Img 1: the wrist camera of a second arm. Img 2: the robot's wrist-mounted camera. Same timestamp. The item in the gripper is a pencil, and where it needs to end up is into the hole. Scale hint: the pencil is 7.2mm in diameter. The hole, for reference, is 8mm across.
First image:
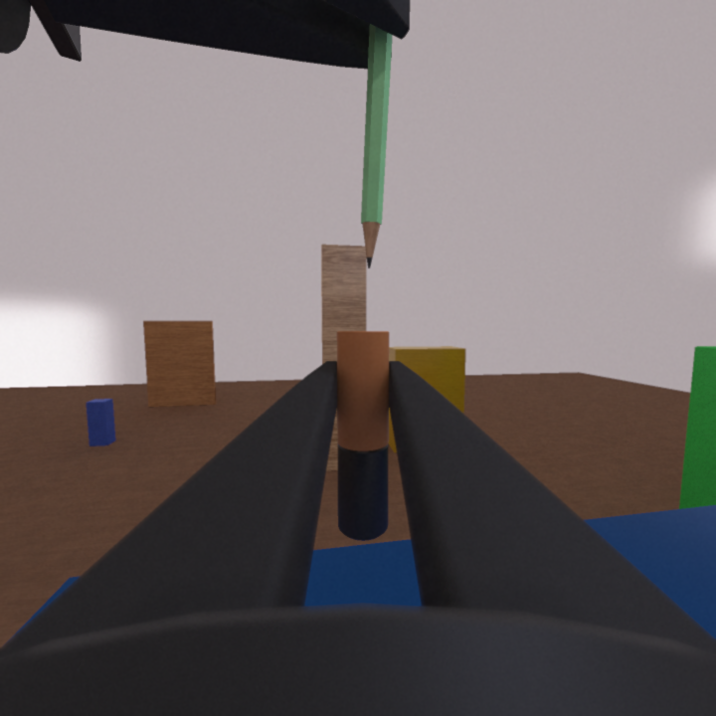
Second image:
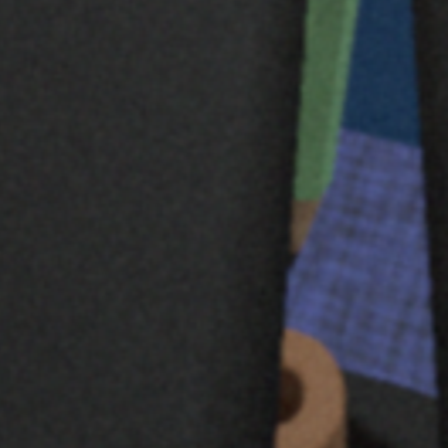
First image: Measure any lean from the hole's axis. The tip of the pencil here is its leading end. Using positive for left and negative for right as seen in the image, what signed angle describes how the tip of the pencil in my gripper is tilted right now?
3°
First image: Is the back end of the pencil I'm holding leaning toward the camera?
Yes.
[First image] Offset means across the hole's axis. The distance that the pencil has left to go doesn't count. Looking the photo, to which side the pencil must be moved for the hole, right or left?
Left
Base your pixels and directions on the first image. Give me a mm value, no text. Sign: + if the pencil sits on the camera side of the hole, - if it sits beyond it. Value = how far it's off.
1.9
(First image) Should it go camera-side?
No.
